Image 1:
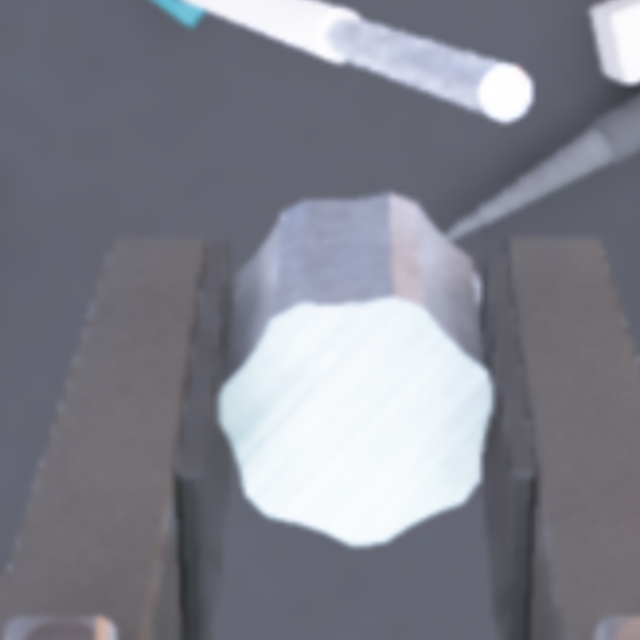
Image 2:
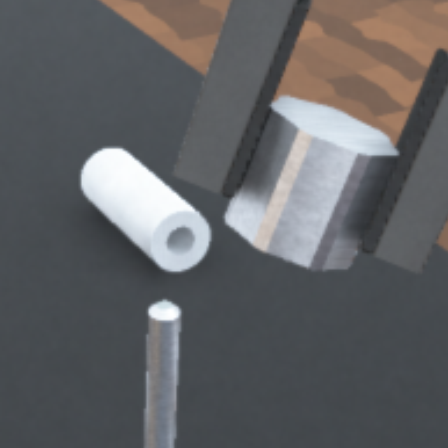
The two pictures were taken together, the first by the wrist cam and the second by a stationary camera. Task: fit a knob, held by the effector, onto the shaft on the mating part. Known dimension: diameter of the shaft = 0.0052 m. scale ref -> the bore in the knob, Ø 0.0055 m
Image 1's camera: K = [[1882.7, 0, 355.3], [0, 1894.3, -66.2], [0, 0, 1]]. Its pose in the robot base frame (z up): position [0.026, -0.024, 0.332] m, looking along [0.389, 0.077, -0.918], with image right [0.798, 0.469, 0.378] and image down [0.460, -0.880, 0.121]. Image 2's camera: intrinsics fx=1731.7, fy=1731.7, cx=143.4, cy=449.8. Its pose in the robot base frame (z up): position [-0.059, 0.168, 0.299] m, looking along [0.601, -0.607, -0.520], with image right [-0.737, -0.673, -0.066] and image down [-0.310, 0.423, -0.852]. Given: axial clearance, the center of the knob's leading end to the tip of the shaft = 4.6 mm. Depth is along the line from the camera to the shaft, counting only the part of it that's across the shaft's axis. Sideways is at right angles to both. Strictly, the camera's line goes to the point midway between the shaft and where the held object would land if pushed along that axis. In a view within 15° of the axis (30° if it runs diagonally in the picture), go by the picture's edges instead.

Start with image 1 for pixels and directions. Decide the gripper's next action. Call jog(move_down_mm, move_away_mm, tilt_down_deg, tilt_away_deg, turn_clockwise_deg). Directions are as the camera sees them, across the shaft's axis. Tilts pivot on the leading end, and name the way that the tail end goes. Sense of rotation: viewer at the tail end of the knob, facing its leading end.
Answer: jog(-24.2, 5.5, -19, 7, 0)
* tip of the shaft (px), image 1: [510, 94]
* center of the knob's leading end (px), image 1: [357, 303]
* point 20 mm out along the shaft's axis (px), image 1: [591, 122]
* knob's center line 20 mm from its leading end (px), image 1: [357, 415]
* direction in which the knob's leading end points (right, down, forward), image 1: [0.00, -0.27, 0.96]
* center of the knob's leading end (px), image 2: [287, 240]
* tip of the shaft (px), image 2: [164, 305]
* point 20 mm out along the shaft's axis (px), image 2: [168, 197]
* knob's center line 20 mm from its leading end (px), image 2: [332, 131]
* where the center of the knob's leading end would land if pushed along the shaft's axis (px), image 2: [285, 264]
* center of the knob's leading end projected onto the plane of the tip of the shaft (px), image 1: [343, 292]
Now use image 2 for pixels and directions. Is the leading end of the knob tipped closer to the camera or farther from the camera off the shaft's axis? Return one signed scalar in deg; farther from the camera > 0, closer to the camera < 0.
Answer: -11.2
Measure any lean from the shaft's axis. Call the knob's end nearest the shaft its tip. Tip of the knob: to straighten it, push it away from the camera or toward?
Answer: Away
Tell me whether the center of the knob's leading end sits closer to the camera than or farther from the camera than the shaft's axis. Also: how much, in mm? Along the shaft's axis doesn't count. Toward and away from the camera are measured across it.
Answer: farther, 15.2 mm
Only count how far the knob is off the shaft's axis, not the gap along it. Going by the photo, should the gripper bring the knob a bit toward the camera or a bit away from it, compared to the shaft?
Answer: A bit toward the camera, 15.2 mm.
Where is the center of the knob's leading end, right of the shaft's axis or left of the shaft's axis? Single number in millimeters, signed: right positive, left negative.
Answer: 19.6
